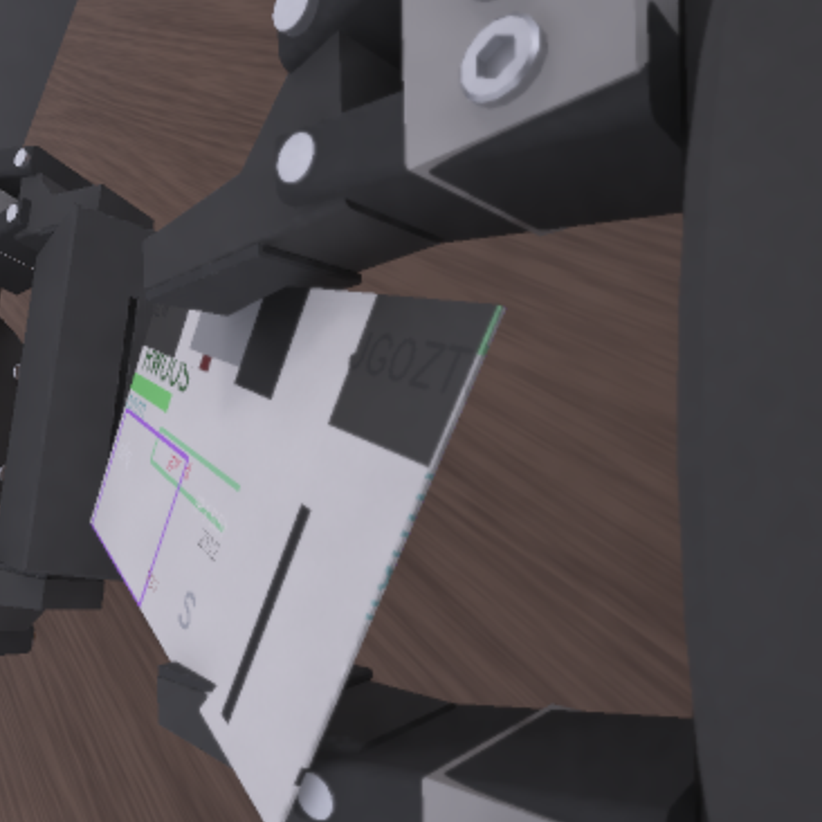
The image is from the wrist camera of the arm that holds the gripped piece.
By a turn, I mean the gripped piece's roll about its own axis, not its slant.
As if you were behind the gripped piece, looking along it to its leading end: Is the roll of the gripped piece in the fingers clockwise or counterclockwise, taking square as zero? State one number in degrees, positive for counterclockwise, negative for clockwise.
-14
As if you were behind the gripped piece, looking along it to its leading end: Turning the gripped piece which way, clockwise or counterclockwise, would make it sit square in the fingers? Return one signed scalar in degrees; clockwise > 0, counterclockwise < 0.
-14
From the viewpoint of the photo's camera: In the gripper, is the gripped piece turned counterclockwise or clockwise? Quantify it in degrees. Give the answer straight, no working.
clockwise, 14°
